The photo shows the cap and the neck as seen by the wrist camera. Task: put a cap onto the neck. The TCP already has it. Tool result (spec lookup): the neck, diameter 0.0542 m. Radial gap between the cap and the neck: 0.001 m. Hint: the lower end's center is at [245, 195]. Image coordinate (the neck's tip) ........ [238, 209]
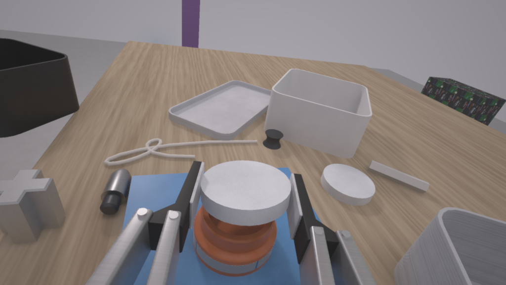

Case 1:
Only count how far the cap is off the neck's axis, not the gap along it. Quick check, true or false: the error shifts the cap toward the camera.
True
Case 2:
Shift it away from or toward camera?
Away
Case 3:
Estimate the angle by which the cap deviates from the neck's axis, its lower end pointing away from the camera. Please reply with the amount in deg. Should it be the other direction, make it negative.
-9
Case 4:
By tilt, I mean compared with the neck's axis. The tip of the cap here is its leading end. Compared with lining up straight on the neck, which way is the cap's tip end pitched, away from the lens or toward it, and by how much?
Toward the lens, 9°
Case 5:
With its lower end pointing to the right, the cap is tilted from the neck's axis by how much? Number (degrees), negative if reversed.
6
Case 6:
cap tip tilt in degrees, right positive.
6
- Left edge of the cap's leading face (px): [202, 191]
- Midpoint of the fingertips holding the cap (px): [246, 179]
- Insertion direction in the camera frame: [-0.15, 0.84, 0.52]
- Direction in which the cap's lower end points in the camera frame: [-0.07, 0.92, 0.39]
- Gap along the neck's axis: 17 mm
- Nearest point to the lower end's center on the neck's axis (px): [241, 192]
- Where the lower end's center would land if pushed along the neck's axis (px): [242, 212]
